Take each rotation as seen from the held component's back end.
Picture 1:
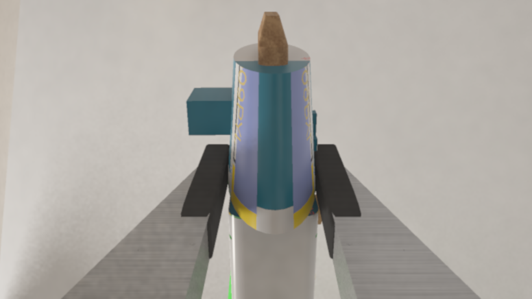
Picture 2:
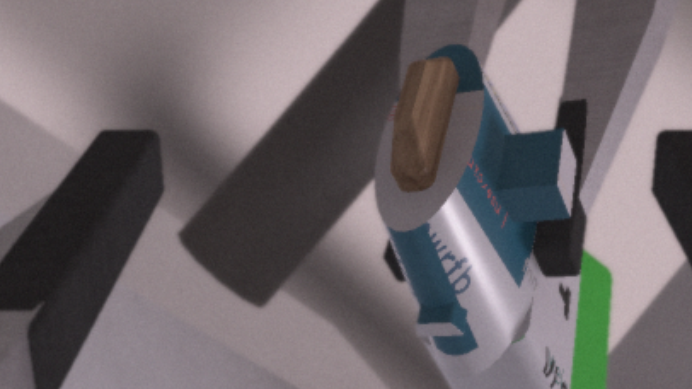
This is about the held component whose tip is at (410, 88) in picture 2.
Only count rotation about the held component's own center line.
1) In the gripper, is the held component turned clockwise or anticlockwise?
clockwise
